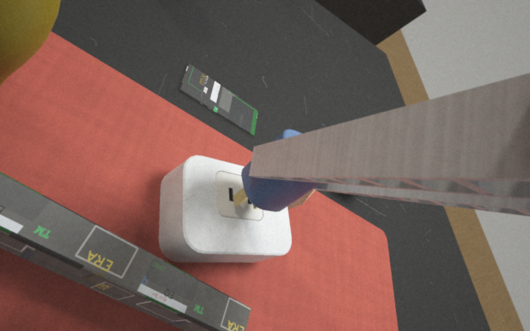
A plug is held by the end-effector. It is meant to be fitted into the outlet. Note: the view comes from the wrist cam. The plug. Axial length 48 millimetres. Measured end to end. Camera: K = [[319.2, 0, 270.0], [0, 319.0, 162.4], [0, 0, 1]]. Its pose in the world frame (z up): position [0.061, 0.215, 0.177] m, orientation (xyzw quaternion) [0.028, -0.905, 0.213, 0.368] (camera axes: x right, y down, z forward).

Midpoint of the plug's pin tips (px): [244, 203]
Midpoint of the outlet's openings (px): [240, 196]
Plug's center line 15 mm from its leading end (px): [261, 189]
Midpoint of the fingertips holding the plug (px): [279, 168]
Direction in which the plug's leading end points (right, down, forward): [-0.64, 0.54, 0.55]
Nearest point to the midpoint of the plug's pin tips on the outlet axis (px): [242, 195]
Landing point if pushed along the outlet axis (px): [241, 204]
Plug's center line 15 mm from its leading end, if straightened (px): [262, 194]

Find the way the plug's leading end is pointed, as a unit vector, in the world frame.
[0.00, 0.20, -0.98]

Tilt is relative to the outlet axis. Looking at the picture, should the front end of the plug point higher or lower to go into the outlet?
higher

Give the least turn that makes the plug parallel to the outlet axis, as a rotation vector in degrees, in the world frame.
[-11, 0, 0]

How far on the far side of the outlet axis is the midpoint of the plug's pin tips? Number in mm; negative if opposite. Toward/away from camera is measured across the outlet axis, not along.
-2

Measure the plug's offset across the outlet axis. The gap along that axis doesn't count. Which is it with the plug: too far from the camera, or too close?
Too close to the camera, 2 mm.

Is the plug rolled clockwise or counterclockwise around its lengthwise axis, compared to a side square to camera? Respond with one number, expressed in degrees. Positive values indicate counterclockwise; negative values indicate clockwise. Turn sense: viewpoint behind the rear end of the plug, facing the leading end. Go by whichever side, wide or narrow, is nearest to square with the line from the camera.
-35

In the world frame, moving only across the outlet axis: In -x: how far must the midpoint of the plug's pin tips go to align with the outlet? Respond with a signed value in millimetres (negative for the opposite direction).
-1

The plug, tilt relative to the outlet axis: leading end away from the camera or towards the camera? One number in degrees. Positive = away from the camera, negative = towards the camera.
-5

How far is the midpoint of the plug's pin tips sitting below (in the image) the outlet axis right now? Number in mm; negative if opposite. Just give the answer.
4

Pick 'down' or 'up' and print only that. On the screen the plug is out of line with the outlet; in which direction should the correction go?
up

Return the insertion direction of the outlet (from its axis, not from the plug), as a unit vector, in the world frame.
[0.00, 0.00, -1.00]
